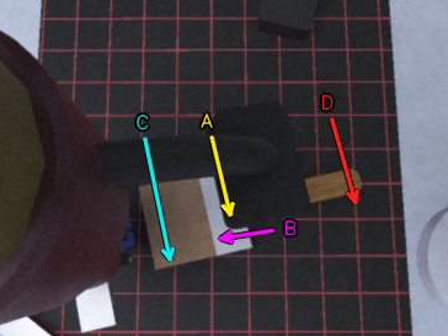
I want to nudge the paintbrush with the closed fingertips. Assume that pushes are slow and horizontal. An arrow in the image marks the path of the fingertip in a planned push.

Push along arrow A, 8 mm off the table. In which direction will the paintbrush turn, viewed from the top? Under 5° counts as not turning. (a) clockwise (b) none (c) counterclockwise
b
